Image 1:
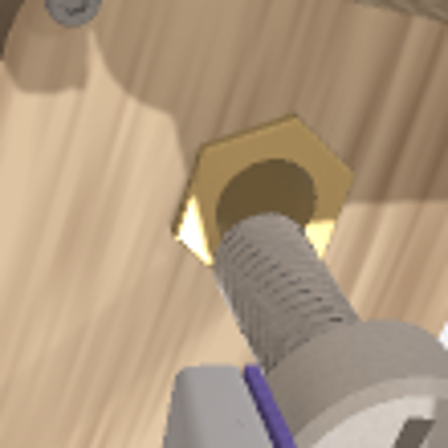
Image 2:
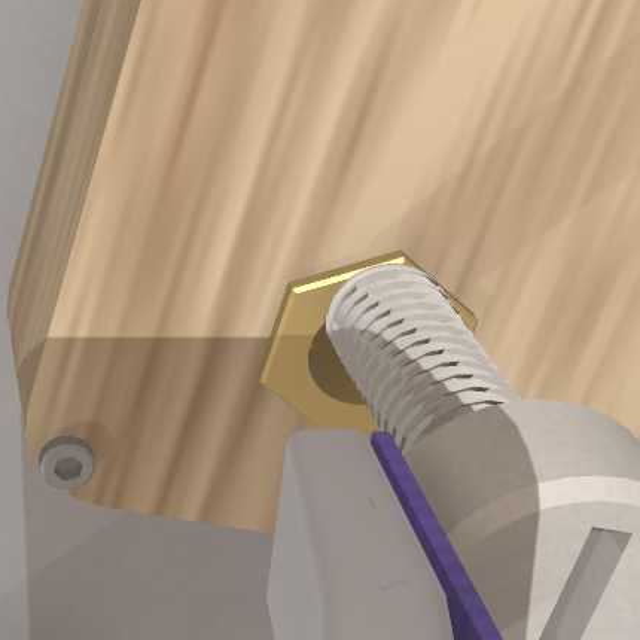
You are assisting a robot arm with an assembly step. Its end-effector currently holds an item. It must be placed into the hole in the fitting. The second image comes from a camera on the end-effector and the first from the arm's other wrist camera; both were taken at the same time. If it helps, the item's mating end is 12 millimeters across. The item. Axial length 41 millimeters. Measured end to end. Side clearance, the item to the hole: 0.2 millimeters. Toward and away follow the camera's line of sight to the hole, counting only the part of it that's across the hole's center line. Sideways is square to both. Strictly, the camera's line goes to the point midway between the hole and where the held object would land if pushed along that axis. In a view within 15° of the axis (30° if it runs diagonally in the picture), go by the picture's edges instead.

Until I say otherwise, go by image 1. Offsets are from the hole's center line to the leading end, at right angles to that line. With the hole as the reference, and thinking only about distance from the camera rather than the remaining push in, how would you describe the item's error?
Further from the camera than the target
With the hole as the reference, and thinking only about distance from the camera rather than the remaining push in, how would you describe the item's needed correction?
Closer to the camera
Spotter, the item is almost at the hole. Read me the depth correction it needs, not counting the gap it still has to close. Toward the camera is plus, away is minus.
+4.4 mm
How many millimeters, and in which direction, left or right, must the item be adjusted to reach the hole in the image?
3.6 mm, right
